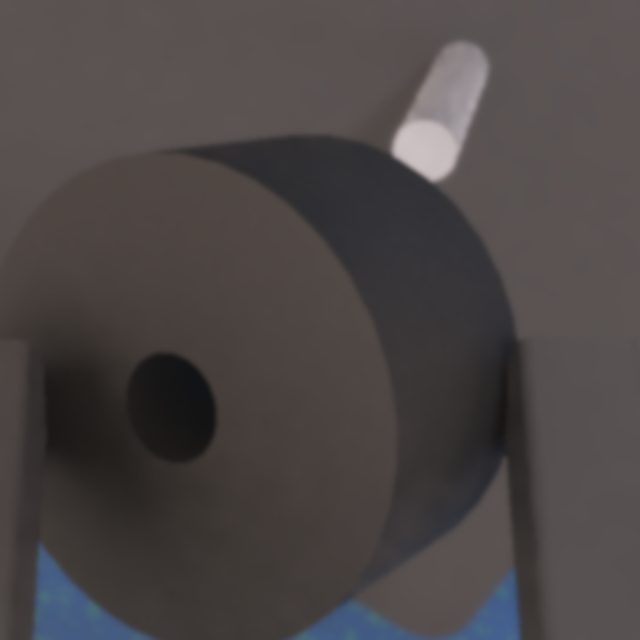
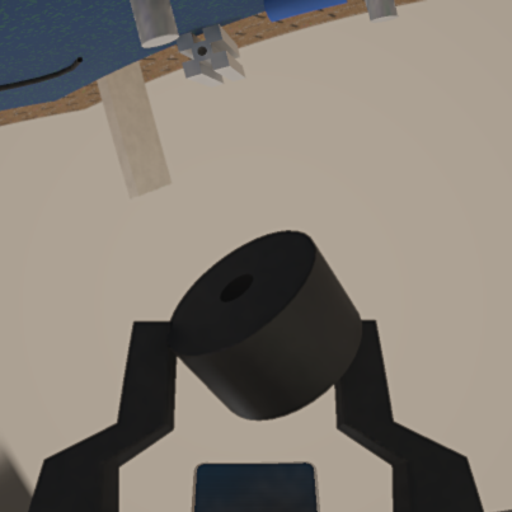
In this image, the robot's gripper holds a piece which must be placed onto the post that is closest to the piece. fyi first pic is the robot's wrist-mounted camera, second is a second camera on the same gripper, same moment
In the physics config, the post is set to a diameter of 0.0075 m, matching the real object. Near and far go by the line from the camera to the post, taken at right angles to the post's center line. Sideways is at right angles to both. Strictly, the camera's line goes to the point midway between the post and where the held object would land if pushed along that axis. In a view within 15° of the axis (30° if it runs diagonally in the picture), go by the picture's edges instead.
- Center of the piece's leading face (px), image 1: (318,352)
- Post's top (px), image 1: (424,151)
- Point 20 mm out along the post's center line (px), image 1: (399,209)
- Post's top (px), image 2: (160,41)
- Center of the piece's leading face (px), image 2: (236,287)
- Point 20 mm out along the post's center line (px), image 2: (185,135)
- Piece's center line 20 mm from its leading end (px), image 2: (285,350)
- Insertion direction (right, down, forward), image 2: [-0.24, -0.91, -0.35]
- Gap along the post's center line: 53 mm
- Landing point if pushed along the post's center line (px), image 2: (169,36)
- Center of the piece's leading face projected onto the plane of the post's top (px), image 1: (407,161)
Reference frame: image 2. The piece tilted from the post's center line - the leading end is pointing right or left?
Left
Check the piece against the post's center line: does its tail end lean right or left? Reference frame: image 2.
Right
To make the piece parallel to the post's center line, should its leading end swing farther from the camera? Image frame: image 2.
Yes
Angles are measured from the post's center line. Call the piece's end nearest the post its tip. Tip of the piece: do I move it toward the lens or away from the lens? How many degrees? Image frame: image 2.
Away from the lens, 9°
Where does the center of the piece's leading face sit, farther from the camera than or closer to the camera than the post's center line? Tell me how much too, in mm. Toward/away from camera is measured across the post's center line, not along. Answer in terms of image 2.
Closer, 2 mm
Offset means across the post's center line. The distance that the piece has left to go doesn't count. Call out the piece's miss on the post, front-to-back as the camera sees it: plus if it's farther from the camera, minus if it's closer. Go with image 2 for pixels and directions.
-2 mm
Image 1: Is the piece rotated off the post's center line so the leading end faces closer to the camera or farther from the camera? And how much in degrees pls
Farther, 4°
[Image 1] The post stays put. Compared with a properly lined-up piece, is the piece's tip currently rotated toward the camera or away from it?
The tip is rotated 4° away from the camera.
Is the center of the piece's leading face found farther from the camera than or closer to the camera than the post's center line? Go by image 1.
Farther
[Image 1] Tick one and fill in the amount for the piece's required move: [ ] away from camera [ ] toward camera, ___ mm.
Toward camera, 2 mm
